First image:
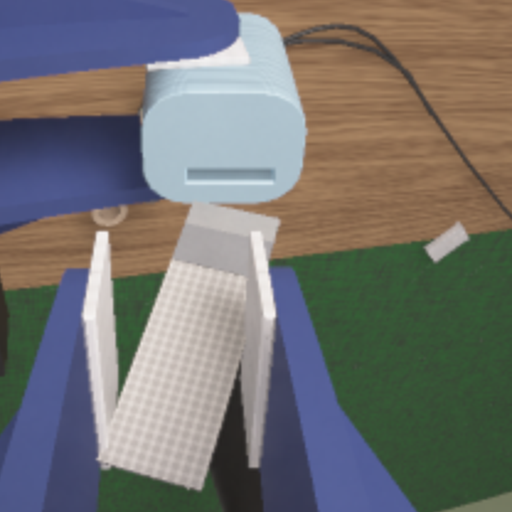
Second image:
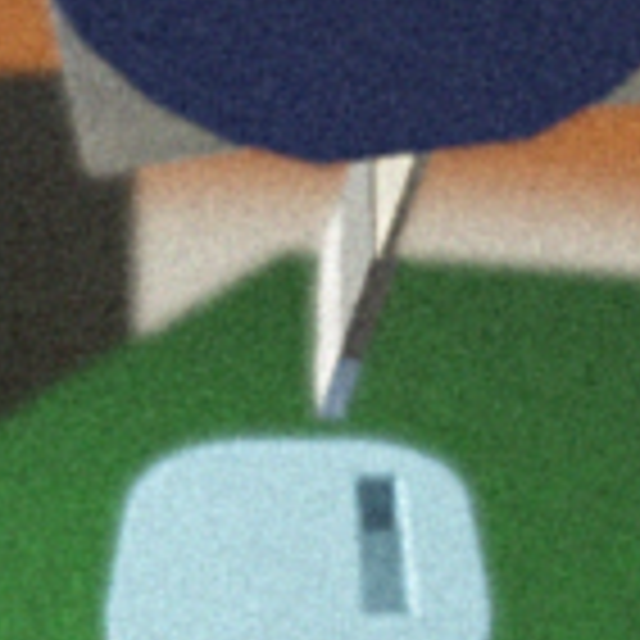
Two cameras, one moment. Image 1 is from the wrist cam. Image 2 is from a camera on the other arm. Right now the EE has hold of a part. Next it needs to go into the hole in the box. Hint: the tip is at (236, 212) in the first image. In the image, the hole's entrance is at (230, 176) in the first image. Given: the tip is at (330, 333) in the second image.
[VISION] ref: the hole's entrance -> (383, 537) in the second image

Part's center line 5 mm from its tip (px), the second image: (355, 259)

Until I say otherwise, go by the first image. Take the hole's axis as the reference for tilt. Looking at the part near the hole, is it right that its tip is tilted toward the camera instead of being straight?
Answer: Yes

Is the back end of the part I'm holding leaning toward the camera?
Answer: No.
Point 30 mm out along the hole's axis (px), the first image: (244, 323)
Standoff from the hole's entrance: 12.6 mm
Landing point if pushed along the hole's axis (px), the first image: (230, 159)

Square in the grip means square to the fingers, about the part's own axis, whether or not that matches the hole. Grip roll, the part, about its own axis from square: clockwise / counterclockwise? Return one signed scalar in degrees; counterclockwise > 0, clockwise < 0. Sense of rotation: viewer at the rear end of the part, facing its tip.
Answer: 2
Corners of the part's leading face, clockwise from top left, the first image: (193, 200), (279, 218), (279, 224), (193, 205)

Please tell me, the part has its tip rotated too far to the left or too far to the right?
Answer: Too far to the right.

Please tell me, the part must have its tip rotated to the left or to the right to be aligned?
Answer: To the left.
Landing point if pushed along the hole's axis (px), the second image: (328, 538)

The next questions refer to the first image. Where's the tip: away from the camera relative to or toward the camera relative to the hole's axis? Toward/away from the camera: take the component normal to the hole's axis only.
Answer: Toward
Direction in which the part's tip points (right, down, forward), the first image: [0.29, -0.78, 0.56]
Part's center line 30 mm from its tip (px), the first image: (170, 411)
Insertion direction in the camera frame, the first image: [0.00, -0.66, 0.76]
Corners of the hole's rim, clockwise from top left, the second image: (358, 475), (397, 475), (412, 610), (367, 610)

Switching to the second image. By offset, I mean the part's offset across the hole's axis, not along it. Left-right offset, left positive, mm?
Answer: 3.1 mm

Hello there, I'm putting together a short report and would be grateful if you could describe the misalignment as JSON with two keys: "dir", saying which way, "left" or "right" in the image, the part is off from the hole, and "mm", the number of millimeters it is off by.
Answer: {"dir": "left", "mm": 3.1}
